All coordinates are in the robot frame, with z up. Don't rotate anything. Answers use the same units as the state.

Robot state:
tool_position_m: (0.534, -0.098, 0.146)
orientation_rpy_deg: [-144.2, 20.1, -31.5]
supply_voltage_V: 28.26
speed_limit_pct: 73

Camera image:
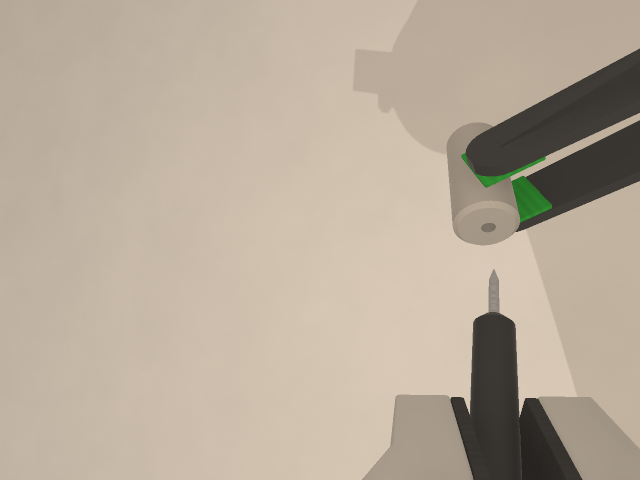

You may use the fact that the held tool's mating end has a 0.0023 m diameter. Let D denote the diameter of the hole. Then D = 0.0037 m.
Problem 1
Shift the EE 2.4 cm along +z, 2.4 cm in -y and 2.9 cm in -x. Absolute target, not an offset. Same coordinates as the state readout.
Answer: (0.505, -0.122, 0.170)
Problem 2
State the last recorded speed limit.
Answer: 73%
